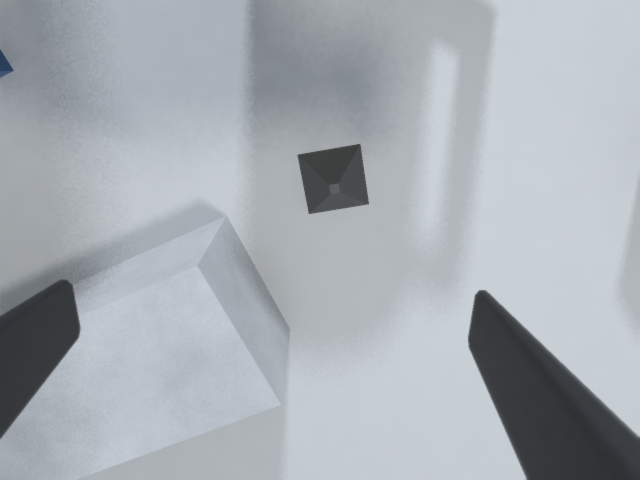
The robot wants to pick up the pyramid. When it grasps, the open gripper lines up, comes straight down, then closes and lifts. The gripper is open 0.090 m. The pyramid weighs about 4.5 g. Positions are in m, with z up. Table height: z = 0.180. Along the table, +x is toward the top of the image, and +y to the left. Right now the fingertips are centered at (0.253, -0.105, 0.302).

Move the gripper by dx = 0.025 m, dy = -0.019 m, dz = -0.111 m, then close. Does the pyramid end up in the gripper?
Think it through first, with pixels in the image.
Open fingertips: (235, 126) and (447, 131)
Their height above the table: 0.011 m
Way in: clear.
Between the pads: nothing. They close 0.011 m to the side of it.
Answer: No.

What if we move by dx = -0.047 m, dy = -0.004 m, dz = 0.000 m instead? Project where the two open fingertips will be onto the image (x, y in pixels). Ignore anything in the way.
(125, 464) and (465, 472)

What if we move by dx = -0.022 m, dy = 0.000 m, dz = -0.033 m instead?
(141, 316) and (432, 323)

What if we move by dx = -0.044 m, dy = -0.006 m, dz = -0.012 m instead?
(148, 420) and (464, 428)

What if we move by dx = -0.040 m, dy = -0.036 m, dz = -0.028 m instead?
(259, 376) and (547, 383)
